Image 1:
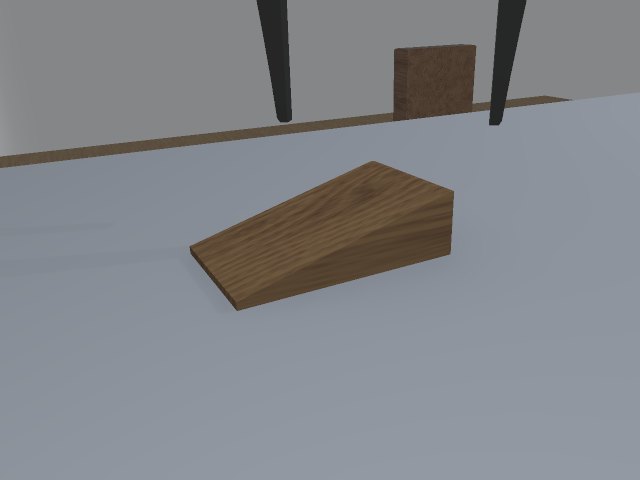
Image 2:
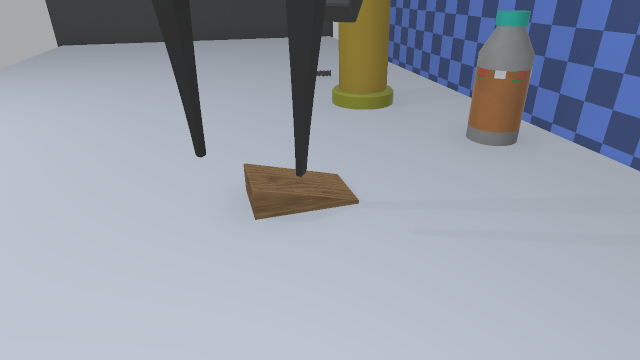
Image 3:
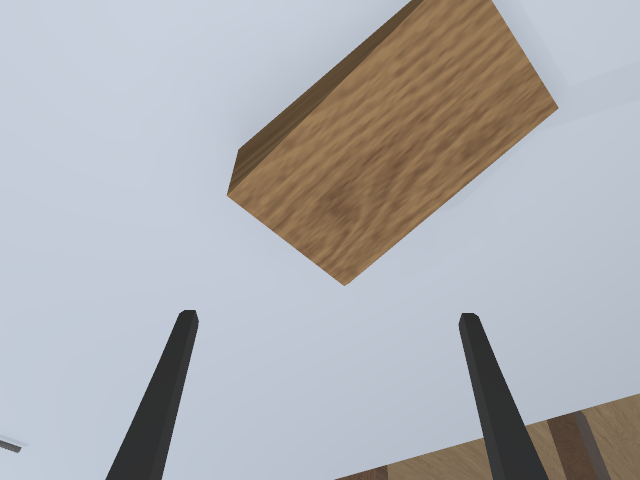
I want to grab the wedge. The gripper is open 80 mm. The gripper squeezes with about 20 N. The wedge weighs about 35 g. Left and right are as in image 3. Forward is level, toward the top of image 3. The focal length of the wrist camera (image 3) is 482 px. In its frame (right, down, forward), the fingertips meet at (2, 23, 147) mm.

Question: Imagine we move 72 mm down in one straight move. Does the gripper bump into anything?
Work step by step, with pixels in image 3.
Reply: Path of the gripper's tip: (328, 317) to (329, 177)
Height above the table: 41 mm to -31 mm
After 41 mm, a finger hits the table at (446, 233).
Answer: Yes
